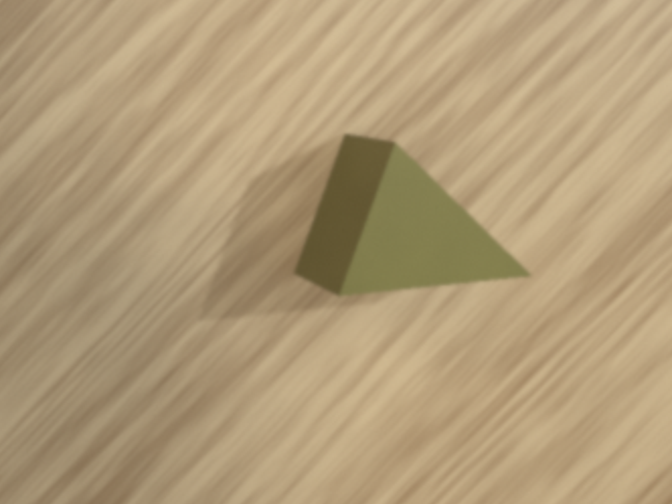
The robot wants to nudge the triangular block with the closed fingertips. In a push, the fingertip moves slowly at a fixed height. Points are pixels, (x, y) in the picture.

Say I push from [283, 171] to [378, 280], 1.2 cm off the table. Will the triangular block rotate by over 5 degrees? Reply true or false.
true
